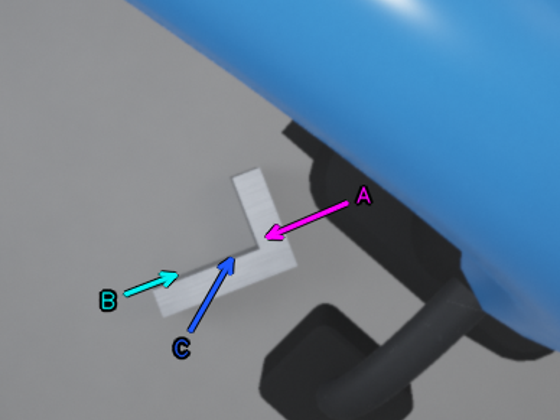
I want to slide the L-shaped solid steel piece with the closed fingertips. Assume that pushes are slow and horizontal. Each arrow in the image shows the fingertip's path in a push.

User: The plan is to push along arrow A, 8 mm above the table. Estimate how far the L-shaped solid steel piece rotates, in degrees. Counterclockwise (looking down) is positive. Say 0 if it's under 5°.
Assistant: 0
